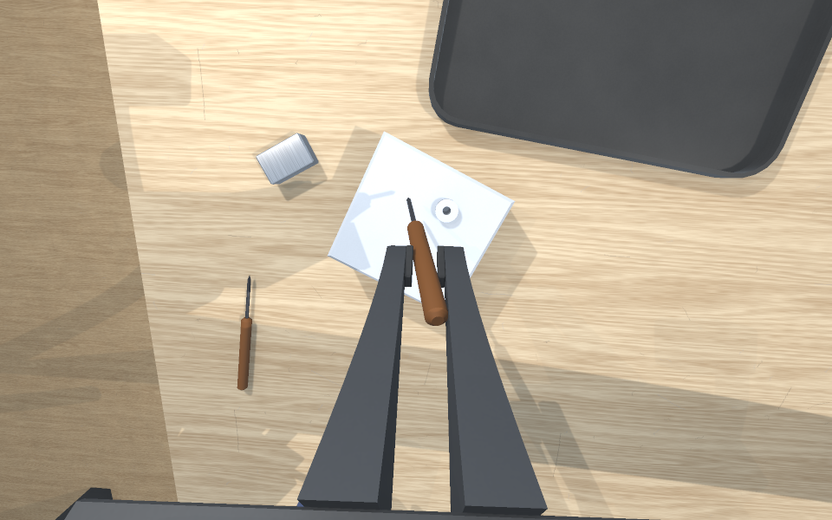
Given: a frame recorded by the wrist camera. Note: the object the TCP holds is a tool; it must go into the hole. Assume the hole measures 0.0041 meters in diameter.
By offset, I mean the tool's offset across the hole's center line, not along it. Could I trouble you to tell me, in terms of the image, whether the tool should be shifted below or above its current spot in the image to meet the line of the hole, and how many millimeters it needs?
Below, 7 mm
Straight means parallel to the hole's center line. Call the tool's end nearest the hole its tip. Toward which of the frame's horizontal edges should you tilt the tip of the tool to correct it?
Toward the bottom edge
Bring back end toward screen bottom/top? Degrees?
Toward screen top, 19°
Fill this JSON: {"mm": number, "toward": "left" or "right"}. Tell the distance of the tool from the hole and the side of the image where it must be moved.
{"mm": 19, "toward": "right"}
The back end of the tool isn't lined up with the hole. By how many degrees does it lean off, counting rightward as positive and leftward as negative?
+9°
